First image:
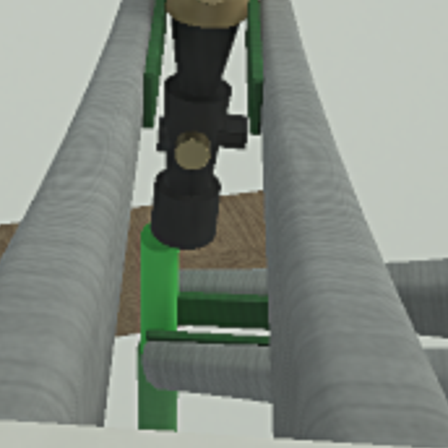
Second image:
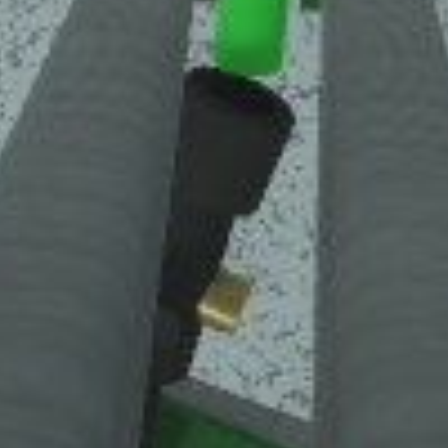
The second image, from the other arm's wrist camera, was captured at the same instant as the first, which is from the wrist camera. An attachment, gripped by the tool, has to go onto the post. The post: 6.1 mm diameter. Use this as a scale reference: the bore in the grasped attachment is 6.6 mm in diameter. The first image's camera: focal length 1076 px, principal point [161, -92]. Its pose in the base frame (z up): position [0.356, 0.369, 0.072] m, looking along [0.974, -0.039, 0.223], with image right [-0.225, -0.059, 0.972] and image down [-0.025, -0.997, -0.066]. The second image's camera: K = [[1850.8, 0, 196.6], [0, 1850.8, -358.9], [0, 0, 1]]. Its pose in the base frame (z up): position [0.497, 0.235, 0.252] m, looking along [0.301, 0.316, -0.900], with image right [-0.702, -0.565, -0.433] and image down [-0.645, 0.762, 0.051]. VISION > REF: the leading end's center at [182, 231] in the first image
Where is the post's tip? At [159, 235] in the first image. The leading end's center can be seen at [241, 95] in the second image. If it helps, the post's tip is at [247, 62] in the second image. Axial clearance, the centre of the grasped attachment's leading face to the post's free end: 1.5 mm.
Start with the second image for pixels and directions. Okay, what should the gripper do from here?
Swing the attachment's rear end 17 degrees right, pivoting on its leading end. Move the attachment 3.6 mm farther from the camera. Then slide it straight on.
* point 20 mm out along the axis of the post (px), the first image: [161, 145]
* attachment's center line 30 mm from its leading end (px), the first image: [201, 56]
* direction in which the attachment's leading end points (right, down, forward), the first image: [-0.08, 0.95, 0.30]
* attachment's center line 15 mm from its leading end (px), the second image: [177, 247]
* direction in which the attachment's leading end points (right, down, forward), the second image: [0.37, -0.92, -0.15]
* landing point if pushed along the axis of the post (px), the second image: [243, 78]
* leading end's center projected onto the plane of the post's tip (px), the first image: [182, 237]

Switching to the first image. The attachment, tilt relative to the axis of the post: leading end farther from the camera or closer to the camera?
closer

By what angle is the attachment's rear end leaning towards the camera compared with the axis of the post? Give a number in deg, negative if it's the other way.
-16
